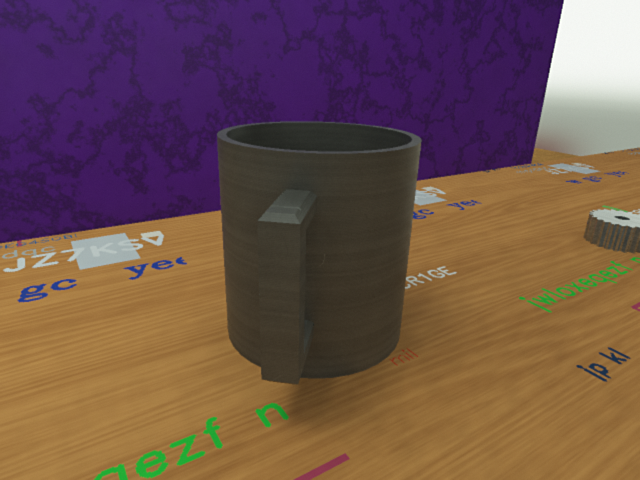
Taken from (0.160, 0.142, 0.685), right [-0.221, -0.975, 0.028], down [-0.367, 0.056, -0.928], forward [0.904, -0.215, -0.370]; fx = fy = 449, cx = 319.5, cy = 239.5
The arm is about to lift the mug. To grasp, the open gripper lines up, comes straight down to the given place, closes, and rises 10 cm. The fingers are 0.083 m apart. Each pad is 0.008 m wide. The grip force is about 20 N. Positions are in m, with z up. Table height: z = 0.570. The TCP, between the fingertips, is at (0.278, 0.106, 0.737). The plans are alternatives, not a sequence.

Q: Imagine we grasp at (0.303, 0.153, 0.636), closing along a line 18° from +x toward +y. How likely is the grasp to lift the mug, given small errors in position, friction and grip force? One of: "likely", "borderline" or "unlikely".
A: unlikely

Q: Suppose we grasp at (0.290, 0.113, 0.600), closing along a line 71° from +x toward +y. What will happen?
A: It's held firmly, and lifts cleanly.

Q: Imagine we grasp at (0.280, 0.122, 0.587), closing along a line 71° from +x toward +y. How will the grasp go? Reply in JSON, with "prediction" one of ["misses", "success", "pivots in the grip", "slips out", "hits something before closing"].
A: {"prediction": "success"}

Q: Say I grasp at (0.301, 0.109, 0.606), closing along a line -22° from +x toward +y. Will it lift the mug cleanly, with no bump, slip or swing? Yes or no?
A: Yes

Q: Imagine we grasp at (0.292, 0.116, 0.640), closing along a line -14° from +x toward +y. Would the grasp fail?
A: No
